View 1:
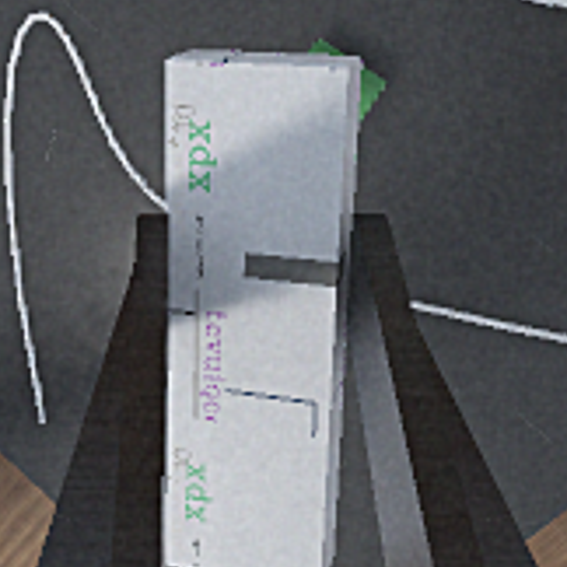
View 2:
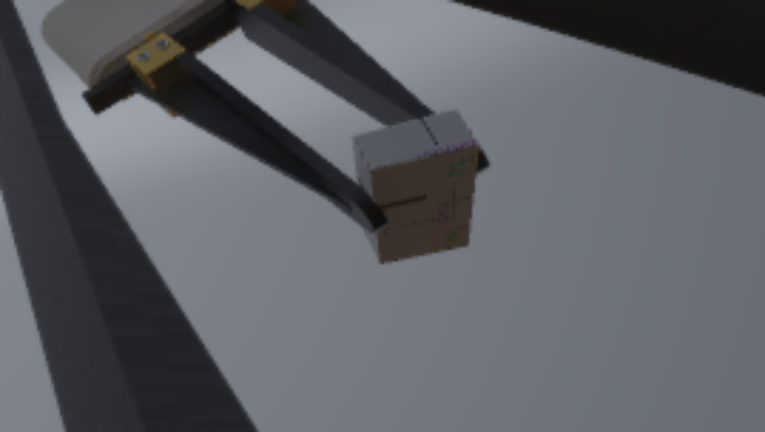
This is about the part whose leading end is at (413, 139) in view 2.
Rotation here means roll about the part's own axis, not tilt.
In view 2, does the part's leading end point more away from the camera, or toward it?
toward

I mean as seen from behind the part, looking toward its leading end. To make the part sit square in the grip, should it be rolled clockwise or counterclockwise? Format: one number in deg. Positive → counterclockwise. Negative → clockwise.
-18

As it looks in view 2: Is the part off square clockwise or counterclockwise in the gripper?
clockwise

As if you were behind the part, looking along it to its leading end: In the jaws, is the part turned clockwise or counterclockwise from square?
counterclockwise

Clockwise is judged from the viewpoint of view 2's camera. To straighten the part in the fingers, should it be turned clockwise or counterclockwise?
counterclockwise
